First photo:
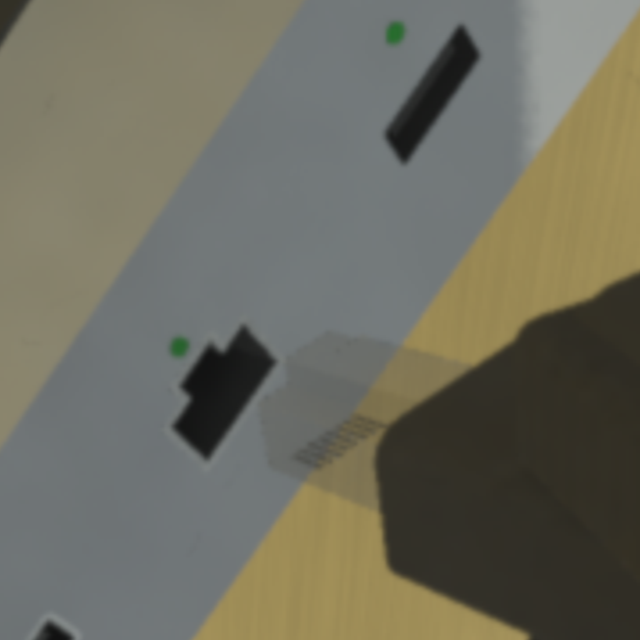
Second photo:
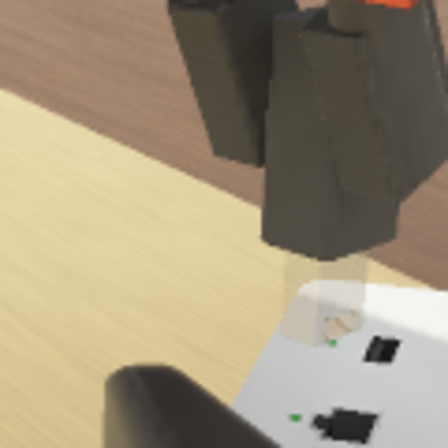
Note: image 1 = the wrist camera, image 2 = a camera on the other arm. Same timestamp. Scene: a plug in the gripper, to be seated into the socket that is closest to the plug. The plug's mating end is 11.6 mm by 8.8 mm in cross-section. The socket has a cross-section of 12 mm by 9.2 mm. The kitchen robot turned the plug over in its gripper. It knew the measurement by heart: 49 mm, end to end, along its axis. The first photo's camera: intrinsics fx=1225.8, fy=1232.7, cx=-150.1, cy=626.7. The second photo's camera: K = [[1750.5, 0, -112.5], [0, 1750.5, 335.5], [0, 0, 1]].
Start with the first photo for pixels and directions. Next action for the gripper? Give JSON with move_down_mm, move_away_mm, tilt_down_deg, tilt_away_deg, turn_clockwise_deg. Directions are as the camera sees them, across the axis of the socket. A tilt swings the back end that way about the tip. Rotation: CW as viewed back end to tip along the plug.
{"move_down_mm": 1.9, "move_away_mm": 5.1, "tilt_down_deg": 0, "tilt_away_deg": 0, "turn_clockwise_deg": -29}
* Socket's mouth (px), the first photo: (224, 394)
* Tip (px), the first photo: (313, 401)
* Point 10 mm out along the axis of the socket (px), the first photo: (300, 421)
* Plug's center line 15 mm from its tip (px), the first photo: (461, 451)
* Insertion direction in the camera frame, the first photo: [-0.45, -0.39, 0.80]
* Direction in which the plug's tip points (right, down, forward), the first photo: [-0.45, -0.40, 0.80]
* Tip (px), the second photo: (321, 333)
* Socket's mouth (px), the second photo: (349, 426)
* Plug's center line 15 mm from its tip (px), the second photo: (328, 240)
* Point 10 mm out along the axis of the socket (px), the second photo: (354, 366)
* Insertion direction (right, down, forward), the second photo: [0.02, 0.93, 0.36]
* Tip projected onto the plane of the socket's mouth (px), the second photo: (315, 420)
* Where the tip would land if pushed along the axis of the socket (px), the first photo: (196, 362)
